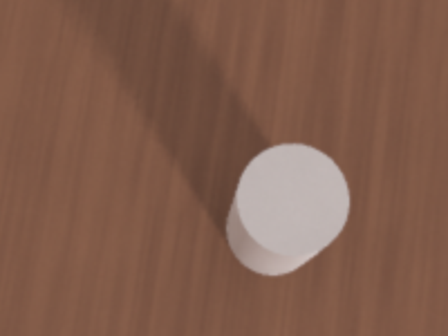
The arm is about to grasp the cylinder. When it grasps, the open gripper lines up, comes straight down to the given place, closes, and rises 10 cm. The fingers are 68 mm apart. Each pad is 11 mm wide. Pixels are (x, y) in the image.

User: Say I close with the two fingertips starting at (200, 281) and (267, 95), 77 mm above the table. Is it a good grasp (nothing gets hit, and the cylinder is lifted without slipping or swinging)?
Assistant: No
